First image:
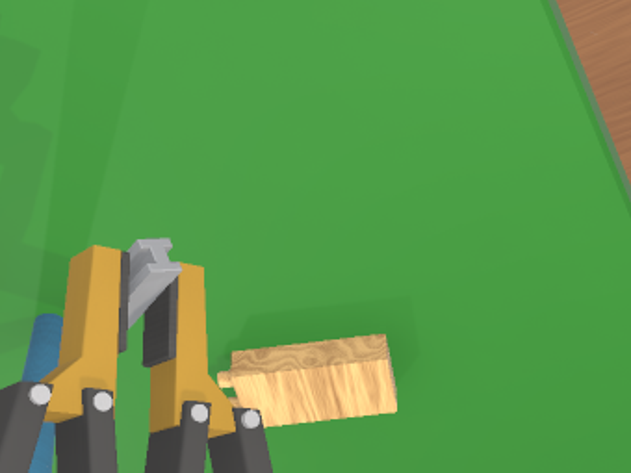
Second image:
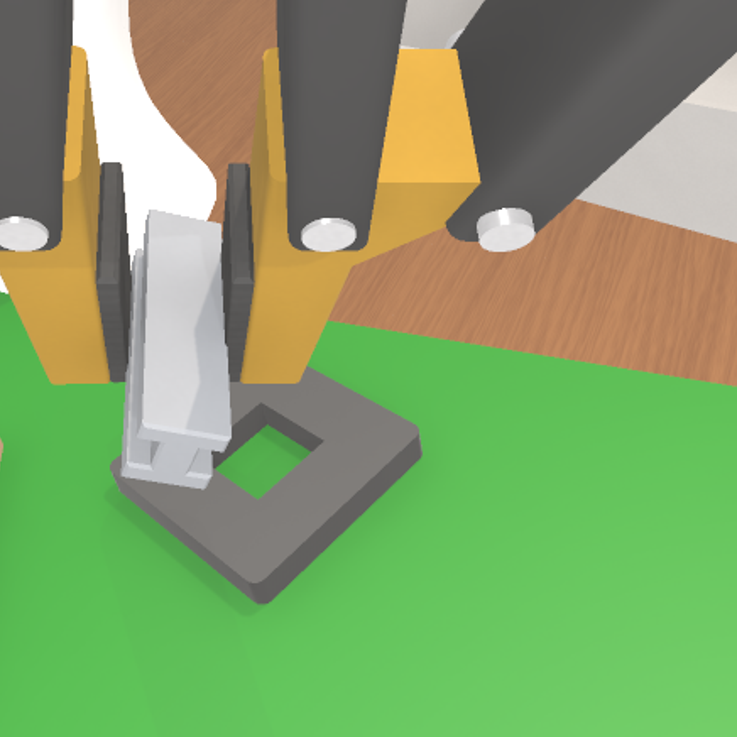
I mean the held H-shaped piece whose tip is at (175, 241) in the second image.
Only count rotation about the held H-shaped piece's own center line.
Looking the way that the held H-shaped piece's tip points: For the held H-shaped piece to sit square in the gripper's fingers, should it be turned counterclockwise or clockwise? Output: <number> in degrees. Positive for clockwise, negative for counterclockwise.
-15
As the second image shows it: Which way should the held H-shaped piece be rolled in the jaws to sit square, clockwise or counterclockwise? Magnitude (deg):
counterclockwise, 15°
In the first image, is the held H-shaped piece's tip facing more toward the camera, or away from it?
toward
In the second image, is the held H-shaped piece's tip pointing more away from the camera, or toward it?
away
